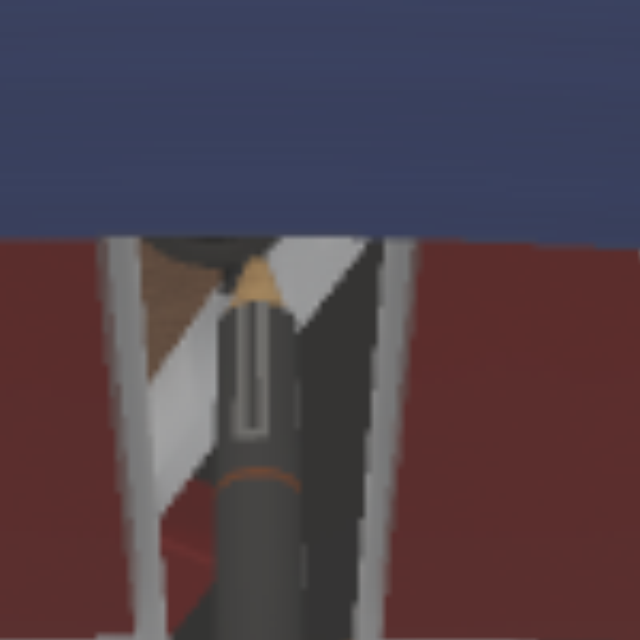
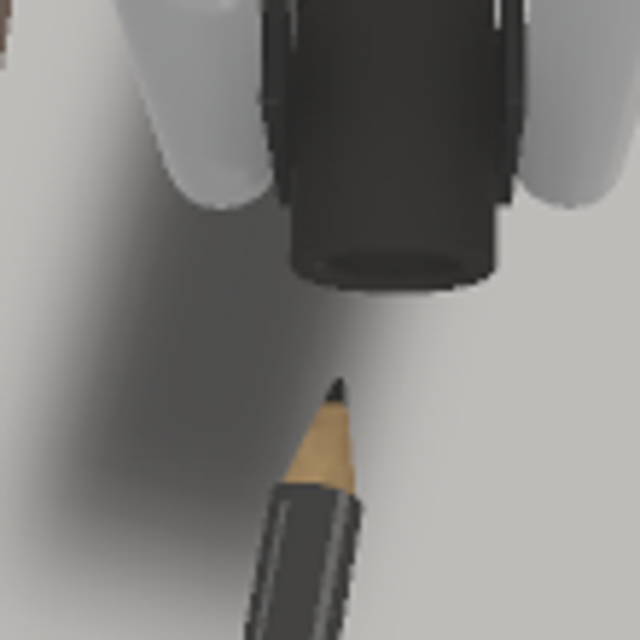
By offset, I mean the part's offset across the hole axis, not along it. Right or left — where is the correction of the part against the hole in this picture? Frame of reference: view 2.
Right

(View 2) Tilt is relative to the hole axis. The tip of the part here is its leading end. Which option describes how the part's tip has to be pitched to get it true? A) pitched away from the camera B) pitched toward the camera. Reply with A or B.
B

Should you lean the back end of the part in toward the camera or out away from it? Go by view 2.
away

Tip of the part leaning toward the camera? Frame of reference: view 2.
No

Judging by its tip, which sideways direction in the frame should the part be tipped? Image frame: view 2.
Left

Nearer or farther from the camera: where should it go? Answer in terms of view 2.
nearer
